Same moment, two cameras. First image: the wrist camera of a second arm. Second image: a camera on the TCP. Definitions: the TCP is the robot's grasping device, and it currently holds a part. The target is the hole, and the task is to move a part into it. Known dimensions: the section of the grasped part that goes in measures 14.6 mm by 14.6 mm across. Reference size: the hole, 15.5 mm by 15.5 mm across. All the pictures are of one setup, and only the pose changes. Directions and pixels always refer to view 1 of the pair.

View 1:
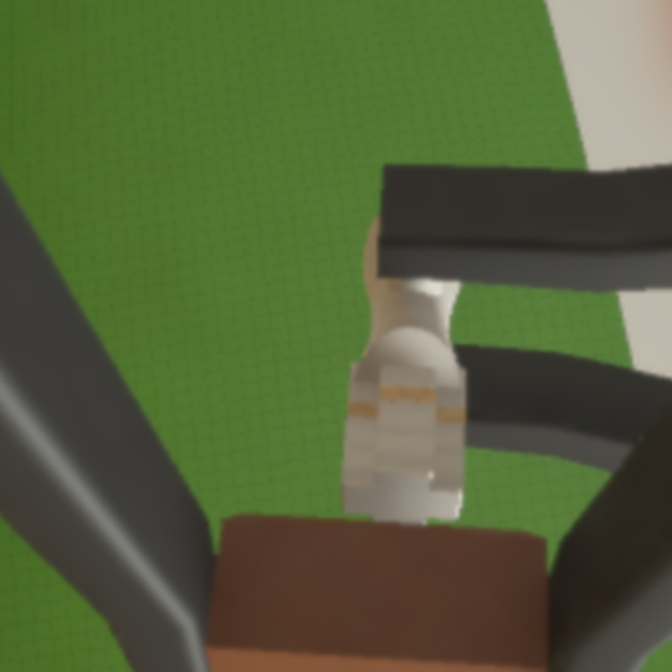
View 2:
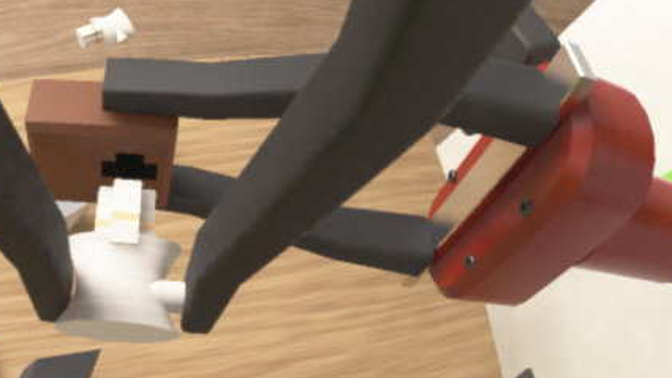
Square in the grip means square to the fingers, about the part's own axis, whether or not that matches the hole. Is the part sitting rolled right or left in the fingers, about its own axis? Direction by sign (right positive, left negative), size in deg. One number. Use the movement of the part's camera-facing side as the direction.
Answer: 0.0
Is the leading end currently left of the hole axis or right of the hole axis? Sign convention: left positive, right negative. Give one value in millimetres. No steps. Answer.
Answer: 0
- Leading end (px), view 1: (401,503)
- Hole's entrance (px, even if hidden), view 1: (397,562)

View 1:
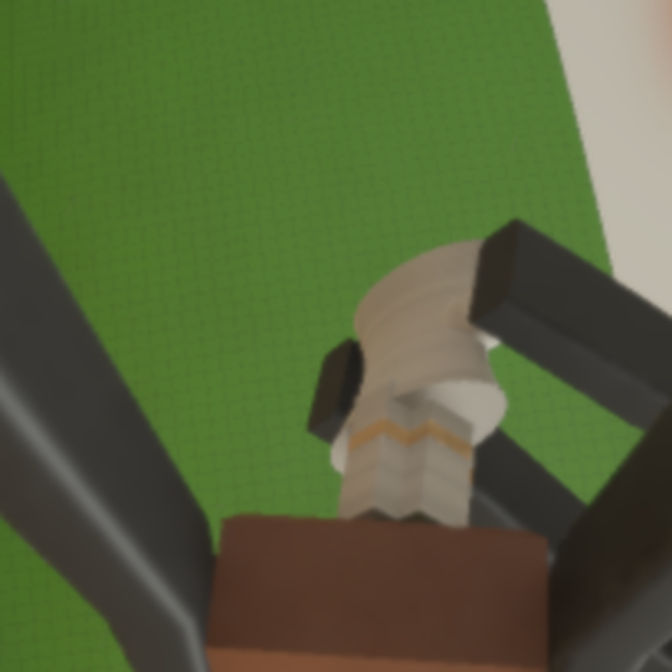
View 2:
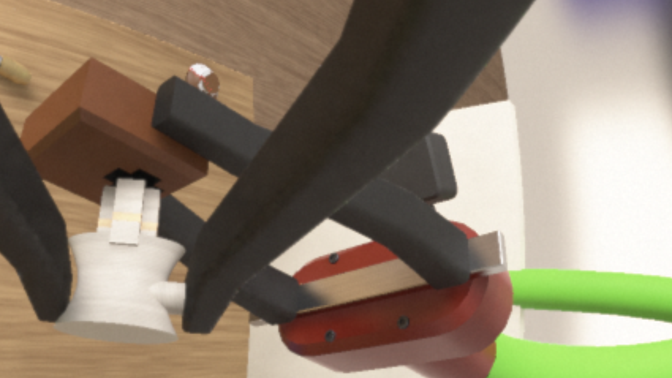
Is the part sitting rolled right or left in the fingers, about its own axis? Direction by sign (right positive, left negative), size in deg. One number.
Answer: 3.9
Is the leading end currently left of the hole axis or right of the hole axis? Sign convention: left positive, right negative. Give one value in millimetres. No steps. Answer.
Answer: 0
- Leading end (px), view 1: (400,538)
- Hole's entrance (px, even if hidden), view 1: (397,562)
